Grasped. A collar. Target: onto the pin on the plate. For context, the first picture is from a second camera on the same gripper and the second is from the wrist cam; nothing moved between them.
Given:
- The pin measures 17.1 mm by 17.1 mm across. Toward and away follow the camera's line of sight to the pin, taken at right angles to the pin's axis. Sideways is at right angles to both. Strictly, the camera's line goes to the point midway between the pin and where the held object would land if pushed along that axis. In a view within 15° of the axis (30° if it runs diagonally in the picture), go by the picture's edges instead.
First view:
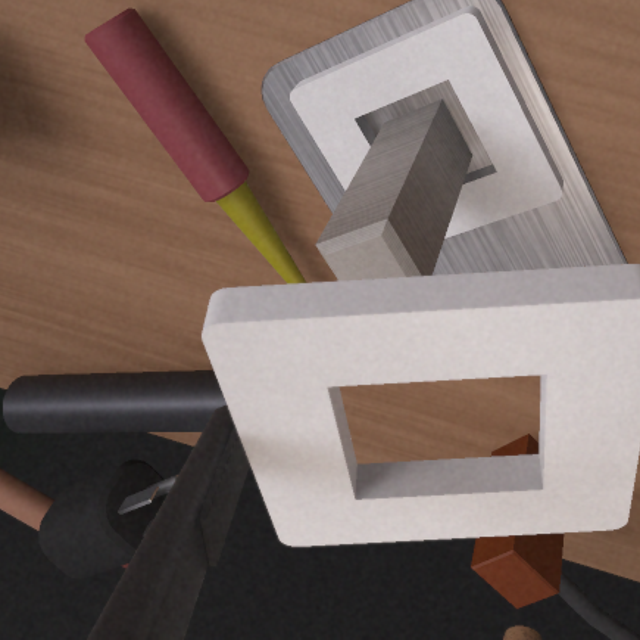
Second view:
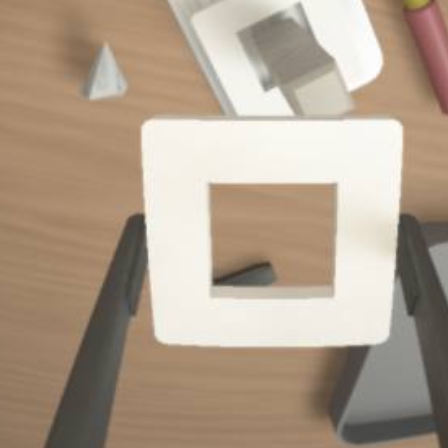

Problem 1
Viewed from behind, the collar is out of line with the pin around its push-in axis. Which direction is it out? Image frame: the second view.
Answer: Clockwise

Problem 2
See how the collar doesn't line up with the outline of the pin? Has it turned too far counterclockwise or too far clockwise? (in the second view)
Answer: clockwise
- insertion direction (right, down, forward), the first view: [0.19, -0.50, 0.85]
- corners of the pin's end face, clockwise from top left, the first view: x=325, y=255, x=381, y=235, x=412, y=287, x=357, y=305
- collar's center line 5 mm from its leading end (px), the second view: x=272, y=242
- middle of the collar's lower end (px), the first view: x=442, y=405
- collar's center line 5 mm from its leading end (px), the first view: x=443, y=437
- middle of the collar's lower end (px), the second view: x=272, y=233
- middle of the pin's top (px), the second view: x=322, y=99

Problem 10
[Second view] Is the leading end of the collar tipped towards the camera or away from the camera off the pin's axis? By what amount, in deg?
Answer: away, 15 degrees

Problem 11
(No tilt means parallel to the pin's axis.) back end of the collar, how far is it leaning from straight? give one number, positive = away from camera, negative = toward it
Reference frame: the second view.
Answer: -15°
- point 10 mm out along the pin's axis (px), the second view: x=332, y=111
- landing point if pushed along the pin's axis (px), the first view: x=489, y=225
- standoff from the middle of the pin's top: 47 mm
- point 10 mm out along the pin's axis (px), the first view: x=355, y=302
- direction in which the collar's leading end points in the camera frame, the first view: [-0.02, -0.66, 0.75]
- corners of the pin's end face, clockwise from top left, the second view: x=293, y=90, x=334, y=70, x=349, y=107, x=310, y=127
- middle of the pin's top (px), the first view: x=369, y=271

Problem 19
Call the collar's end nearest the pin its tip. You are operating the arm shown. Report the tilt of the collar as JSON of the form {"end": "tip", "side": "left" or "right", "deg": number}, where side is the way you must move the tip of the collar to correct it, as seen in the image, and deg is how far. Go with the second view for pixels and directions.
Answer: {"end": "tip", "side": "left", "deg": 5}

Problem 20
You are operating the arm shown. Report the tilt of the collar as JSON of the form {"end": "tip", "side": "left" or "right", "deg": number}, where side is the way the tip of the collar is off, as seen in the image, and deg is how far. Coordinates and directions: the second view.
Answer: {"end": "tip", "side": "right", "deg": 5}
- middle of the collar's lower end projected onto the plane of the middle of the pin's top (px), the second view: x=240, y=143
